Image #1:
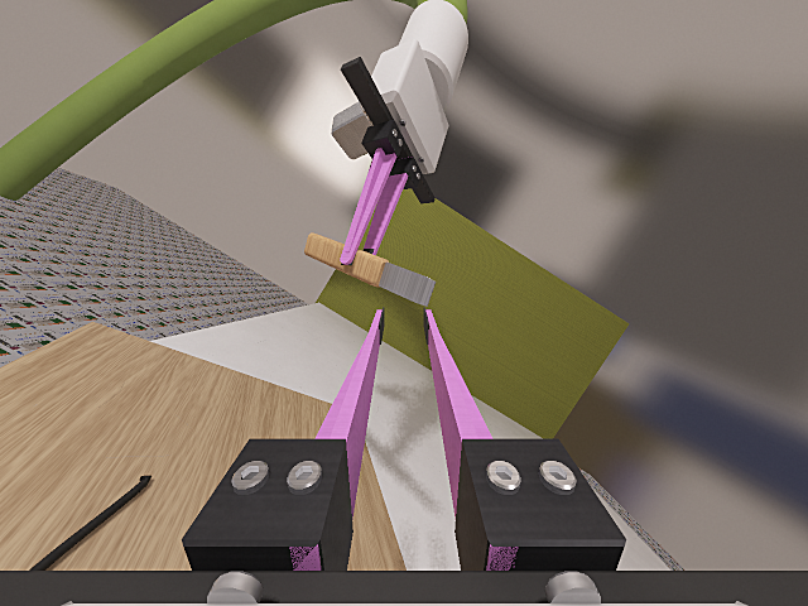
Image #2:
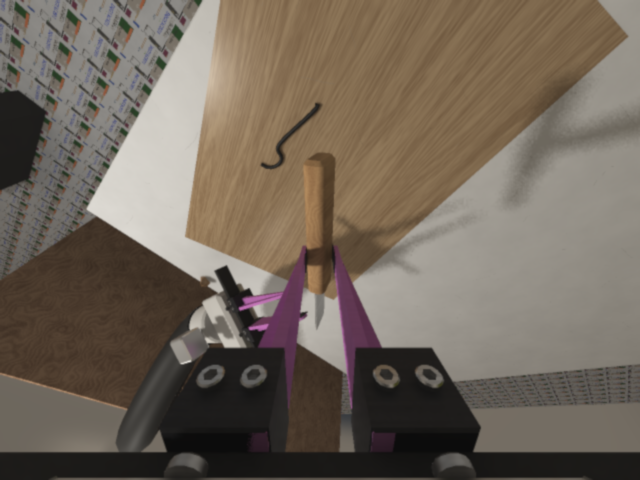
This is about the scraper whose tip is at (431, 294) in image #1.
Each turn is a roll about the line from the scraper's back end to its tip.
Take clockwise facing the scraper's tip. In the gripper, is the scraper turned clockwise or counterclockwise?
counterclockwise
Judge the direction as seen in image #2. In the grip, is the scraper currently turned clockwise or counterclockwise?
clockwise
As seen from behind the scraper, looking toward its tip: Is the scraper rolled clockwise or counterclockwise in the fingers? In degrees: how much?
clockwise, 20.4°
